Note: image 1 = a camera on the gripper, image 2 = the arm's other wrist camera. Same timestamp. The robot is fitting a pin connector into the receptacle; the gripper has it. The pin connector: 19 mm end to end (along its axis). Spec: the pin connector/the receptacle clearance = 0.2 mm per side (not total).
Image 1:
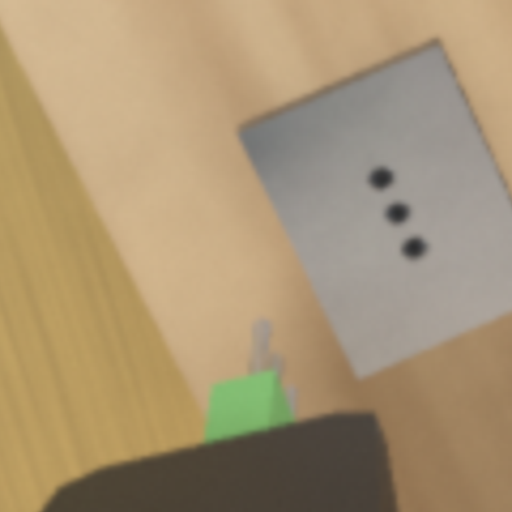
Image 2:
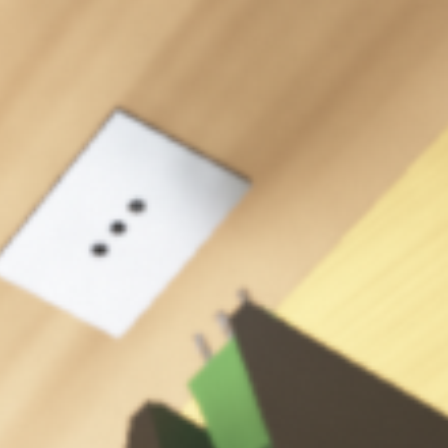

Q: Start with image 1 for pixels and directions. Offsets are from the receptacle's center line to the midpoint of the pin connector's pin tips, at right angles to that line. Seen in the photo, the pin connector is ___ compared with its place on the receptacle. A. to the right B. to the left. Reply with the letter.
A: B

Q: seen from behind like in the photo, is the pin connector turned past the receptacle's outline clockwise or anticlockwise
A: clockwise

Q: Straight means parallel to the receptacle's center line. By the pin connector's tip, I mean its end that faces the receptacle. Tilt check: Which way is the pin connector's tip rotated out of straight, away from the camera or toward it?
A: The tip is rotated 10° toward the camera.

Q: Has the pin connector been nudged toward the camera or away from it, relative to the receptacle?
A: Away from it

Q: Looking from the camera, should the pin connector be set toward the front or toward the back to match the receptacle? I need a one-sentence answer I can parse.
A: It should be set toward the front.

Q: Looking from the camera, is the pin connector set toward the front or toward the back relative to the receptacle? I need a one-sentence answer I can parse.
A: It is set toward the back.

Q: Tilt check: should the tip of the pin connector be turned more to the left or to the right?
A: left

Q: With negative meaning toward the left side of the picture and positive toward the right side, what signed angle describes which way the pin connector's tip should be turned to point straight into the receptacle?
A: -6°
